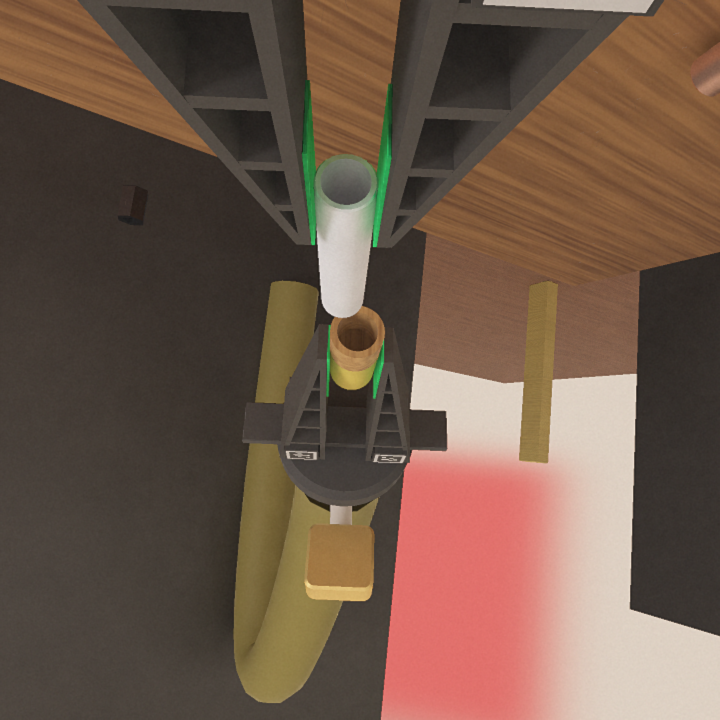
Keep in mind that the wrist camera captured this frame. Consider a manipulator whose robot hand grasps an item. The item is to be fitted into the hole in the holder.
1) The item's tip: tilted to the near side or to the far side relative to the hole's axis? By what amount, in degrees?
Far side, 1°
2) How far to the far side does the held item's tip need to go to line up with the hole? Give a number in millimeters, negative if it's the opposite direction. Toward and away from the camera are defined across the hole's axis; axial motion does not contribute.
-7
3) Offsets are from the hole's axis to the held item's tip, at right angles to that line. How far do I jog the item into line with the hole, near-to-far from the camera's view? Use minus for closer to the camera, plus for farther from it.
-7 mm
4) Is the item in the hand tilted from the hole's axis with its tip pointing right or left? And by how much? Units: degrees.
Right, 1°
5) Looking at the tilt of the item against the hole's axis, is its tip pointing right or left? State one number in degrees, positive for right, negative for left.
1
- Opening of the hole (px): (357, 331)
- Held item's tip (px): (342, 297)
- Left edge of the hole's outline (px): (337, 329)
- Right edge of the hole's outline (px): (377, 333)
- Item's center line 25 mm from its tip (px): (343, 269)
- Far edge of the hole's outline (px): (359, 312)
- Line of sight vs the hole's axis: 17°
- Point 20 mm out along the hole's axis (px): (360, 313)
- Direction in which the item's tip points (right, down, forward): [-0.04, 0.23, 0.97]
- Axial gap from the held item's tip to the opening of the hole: 13 mm
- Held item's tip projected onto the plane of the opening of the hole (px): (341, 310)
